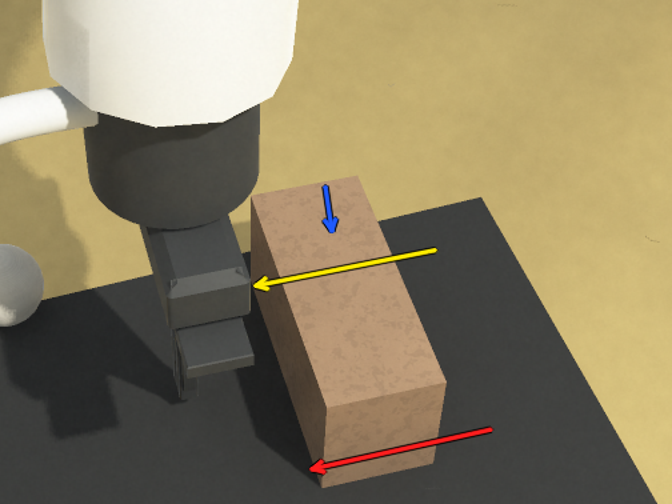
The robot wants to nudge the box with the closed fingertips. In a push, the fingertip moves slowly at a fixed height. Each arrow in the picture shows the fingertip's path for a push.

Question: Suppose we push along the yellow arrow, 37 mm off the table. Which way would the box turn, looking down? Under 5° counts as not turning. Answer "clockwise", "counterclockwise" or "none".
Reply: counterclockwise

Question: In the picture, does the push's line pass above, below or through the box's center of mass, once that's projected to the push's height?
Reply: Above it

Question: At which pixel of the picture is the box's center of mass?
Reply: [340, 326]

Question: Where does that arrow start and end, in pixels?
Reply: From [435, 250] to [256, 285]
